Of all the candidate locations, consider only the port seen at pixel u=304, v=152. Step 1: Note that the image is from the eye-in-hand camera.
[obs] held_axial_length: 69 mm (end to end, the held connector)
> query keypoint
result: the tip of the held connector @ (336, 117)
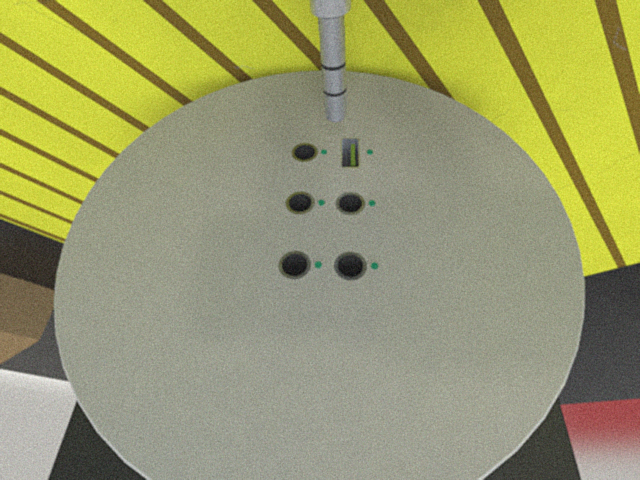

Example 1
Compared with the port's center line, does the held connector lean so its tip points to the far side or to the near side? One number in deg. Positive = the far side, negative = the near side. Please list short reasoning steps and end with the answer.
Tip at (336, 117)
20 mm back along its center line: (332, 50)
If it were straight, that would be at (336, 53)
The difference has a component of 2.5 px to the far side
At about 2.25 px/mm, that's 2.5 / 2.25 = 1.1 mm
Its rear end leans asin(1.1 / 20) = 3° that way, so its tip points to the near side
=> -3
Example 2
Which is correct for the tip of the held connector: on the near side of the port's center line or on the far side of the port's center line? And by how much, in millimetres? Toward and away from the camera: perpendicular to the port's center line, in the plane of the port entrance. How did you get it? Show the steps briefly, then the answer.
Tip at (336, 117), port at (304, 152)
Gap along the axis ≈ 11.5 mm
Pushed straight in, it lands at (336, 146)
Its miss has a component of 4.0 px to the far side
Scale that way ≈ 2.21 px/mm
Offset = 4.0 / 2.21 = 1.8 mm
=> Far side, 1.8 mm
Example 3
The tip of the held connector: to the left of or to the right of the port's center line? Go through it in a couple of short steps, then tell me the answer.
Tip at (336, 117), port at (304, 152)
Gap along the axis ≈ 11.5 mm
Pushed straight in, it lands at (336, 146)
Its miss has a component of 31.8 px right
Scale that way ≈ 3.11 px/mm
Offset = 31.8 / 3.11 = 10.2 mm
=> Right
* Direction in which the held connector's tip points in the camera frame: [0.08, 0.59, 0.80]
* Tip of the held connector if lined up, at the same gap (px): (301, 123)
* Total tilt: 4°
